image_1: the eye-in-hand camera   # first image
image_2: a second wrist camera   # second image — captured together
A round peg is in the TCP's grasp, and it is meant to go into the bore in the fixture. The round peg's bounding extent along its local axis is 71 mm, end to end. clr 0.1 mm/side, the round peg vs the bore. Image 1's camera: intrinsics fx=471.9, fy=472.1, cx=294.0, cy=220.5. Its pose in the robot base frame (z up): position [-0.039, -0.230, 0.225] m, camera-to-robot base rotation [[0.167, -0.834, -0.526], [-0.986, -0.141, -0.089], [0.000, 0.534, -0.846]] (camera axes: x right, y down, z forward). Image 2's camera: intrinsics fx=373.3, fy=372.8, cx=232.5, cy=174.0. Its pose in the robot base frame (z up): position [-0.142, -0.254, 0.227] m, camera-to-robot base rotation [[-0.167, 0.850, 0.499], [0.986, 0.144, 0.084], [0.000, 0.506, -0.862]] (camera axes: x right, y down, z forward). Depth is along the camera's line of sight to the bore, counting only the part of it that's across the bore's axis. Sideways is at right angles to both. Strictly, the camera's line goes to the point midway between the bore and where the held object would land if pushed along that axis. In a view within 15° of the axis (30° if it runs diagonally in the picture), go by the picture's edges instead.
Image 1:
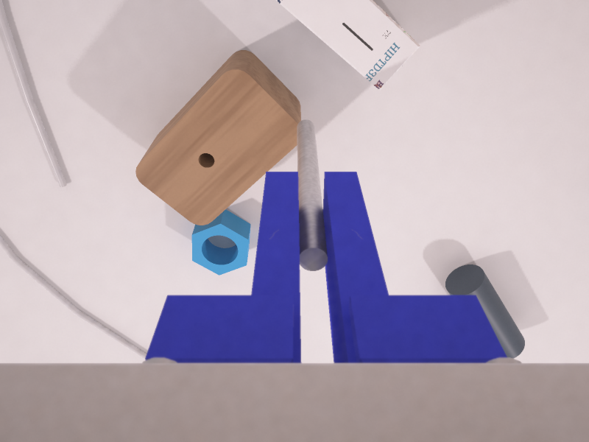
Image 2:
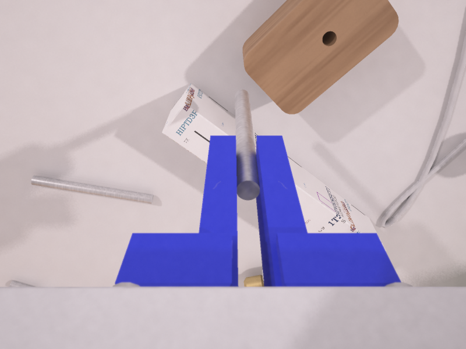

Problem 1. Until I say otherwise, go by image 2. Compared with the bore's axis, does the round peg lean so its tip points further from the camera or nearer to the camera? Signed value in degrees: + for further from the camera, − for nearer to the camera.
0
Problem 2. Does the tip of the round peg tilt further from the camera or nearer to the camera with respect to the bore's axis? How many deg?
0 deg
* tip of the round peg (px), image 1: [305, 128]
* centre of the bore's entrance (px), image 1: [206, 160]
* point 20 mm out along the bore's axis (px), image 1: [197, 185]
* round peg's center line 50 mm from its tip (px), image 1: [310, 206]
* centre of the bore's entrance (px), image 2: [329, 38]
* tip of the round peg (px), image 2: [242, 96]
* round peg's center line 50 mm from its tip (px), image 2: [245, 152]
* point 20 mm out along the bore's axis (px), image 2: [341, 49]
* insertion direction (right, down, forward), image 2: [0.00, -0.51, 0.86]
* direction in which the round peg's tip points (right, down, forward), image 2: [0.00, -0.51, 0.86]
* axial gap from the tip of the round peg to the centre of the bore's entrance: 16.8 mm
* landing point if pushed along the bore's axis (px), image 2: [241, 84]
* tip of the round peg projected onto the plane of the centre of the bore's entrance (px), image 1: [304, 110]
